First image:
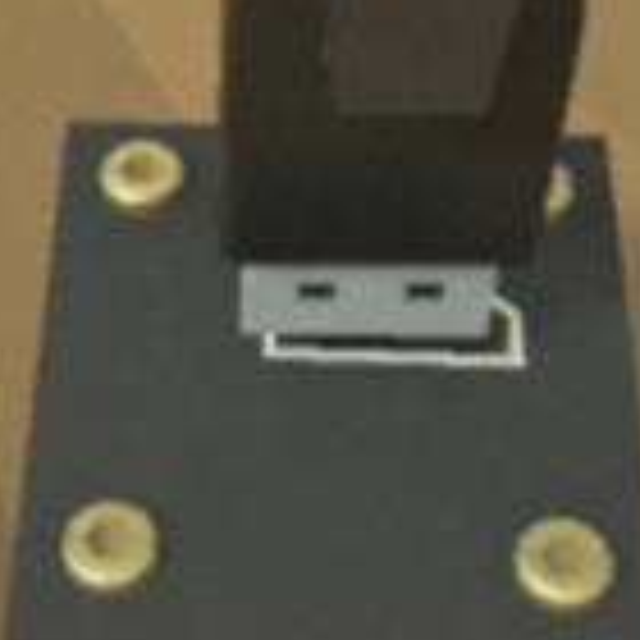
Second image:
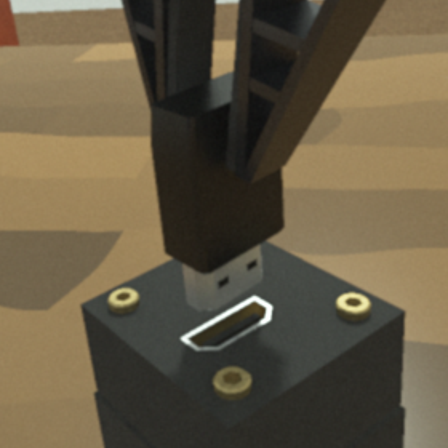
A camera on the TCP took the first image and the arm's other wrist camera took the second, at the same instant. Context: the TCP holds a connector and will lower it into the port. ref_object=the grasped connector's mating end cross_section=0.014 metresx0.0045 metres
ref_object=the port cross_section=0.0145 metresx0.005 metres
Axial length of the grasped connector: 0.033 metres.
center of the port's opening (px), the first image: (392, 320)
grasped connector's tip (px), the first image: (362, 307)
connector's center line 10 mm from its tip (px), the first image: (374, 195)
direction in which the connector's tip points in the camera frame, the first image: [0.00, 0.70, 0.72]
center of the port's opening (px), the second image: (231, 325)
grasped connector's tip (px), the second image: (229, 290)
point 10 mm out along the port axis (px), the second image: (227, 271)
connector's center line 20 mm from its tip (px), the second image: (220, 178)
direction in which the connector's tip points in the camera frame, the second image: [0.12, 0.89, 0.44]
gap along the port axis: 4.4 mm
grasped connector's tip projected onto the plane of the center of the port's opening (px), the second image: (231, 313)
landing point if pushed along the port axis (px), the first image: (359, 351)
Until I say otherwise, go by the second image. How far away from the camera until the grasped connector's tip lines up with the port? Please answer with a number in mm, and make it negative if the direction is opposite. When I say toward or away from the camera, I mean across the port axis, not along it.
-3.2
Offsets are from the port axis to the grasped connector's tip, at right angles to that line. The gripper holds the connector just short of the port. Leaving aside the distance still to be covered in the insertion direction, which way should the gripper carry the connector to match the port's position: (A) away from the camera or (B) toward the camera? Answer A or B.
B
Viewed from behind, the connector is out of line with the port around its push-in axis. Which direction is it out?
Counterclockwise
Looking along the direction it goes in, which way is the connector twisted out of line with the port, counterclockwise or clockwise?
It's twisted 3.0° counterclockwise out of line.
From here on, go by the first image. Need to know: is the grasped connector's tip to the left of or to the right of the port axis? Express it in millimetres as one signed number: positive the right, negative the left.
-1.9
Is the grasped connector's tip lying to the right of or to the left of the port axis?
left
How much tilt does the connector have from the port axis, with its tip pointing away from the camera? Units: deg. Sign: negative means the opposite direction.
-1.1
